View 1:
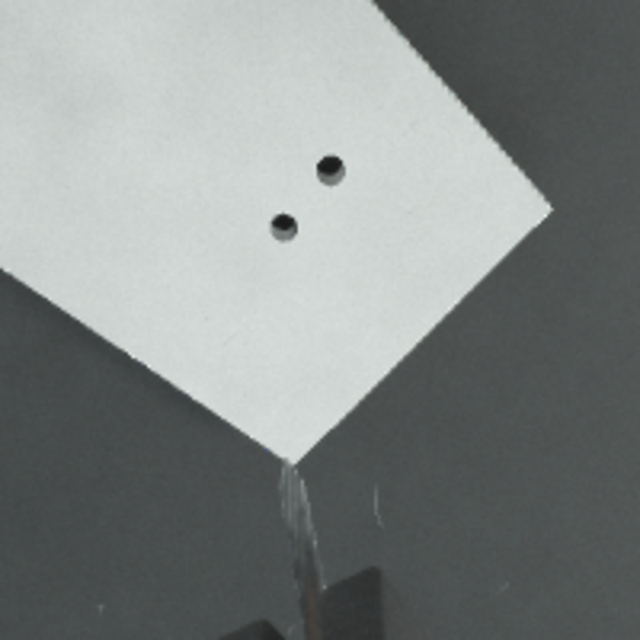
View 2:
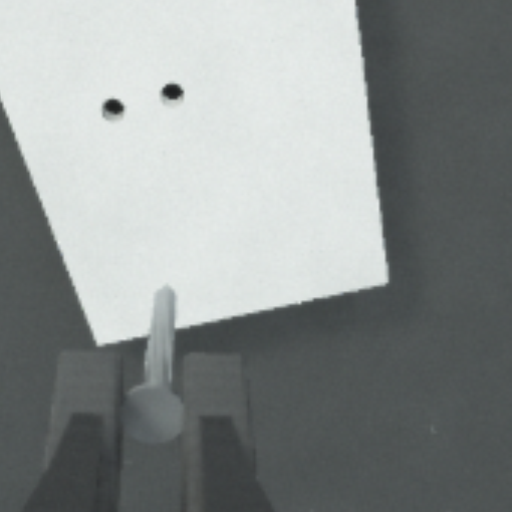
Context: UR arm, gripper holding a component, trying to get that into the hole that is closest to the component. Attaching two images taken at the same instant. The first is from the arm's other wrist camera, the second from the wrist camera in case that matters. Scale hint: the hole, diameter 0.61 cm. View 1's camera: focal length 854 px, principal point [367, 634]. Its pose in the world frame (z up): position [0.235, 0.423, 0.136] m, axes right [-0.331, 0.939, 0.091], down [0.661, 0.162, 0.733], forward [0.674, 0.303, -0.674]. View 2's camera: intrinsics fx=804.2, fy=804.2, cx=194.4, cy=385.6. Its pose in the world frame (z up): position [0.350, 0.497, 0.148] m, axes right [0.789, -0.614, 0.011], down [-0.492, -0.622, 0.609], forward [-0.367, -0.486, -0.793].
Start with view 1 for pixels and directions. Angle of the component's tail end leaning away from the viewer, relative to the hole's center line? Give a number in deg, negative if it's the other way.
6.0

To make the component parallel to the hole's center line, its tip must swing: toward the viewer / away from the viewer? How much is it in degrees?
away, 6.0°

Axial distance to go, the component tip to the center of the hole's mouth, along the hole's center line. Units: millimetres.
87.5 mm

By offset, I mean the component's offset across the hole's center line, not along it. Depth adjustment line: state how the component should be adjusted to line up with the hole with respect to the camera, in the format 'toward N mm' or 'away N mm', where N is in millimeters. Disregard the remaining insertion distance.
away 2.5 mm

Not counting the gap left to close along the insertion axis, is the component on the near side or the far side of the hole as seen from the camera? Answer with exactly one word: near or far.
near

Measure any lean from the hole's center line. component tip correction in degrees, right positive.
5.5

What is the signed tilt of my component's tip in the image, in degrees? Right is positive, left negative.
-5.5°

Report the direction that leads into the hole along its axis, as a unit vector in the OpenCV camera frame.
[-0.09, -0.73, 0.67]

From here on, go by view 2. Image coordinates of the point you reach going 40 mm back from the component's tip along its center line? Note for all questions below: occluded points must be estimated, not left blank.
[153, 411]

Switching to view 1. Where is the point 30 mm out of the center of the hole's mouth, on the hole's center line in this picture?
[287, 292]

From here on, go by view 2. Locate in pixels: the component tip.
[166, 285]

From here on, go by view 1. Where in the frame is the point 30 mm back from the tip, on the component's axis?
[317, 620]

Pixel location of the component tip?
[286, 459]

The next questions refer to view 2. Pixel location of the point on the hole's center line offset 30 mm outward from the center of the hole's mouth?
[170, 139]

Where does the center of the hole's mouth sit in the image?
[172, 95]

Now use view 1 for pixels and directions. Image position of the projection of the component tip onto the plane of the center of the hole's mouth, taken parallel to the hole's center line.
[275, 216]

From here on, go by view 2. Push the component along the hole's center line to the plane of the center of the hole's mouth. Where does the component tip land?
[172, 107]

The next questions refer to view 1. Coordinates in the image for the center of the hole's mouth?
[283, 228]
